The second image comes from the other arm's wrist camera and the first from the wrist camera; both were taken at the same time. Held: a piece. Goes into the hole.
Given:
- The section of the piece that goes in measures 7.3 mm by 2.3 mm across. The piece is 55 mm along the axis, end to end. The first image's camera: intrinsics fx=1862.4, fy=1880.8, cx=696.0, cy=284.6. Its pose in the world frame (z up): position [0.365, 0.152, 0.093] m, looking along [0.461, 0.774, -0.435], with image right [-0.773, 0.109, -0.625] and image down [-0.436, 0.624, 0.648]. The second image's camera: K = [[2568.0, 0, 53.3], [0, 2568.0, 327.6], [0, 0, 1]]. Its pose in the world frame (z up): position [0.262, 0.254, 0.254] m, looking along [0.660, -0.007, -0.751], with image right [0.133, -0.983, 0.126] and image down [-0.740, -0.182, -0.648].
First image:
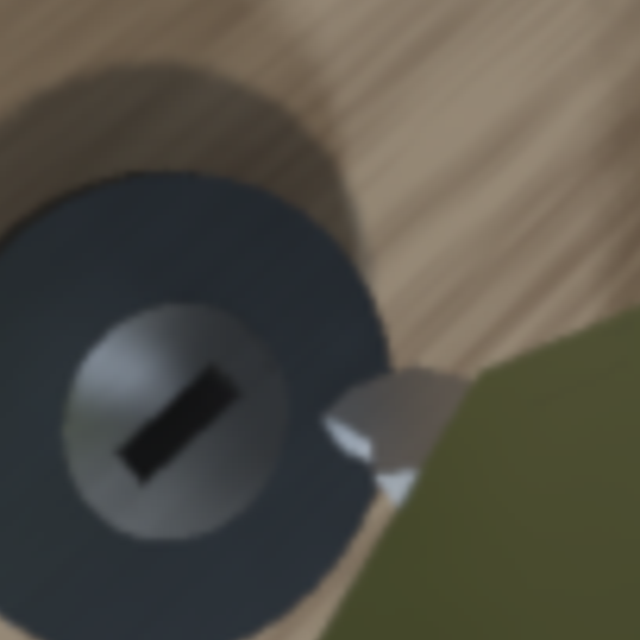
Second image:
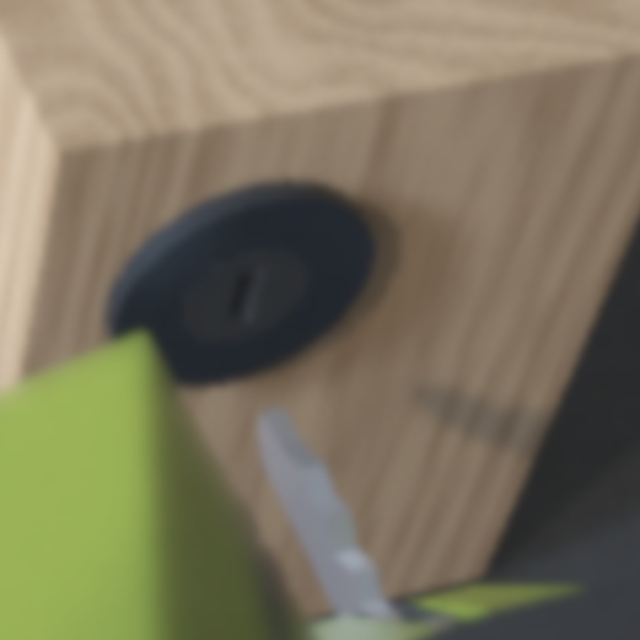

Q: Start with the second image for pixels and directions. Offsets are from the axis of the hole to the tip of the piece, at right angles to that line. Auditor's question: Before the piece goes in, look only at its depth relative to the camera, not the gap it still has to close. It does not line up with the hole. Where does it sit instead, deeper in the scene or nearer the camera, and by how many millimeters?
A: Deeper in the scene, 3.2 mm
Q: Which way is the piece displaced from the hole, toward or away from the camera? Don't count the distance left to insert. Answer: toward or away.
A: away
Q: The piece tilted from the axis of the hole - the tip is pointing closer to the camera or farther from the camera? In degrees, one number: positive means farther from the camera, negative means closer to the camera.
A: 0
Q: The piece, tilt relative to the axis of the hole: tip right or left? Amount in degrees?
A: 0°
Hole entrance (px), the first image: (179, 421)
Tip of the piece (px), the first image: (347, 418)
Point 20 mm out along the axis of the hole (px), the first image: (356, 486)
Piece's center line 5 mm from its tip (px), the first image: (396, 434)
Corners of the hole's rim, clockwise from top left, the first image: (112, 451), (216, 357), (244, 393), (142, 487)
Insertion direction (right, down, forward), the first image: [-0.64, -0.10, 0.77]
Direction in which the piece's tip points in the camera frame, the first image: [-0.64, -0.10, 0.77]
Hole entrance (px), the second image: (245, 297)
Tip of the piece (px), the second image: (270, 417)
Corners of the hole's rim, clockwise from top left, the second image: (239, 273), (265, 268), (250, 320), (225, 325)
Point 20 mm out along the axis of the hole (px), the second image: (327, 454)
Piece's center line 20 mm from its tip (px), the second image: (354, 583)
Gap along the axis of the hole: 11.6 mm
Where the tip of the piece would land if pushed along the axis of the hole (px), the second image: (224, 328)
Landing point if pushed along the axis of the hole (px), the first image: (249, 388)
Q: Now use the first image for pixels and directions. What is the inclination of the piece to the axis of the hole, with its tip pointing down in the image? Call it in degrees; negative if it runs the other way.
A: 0
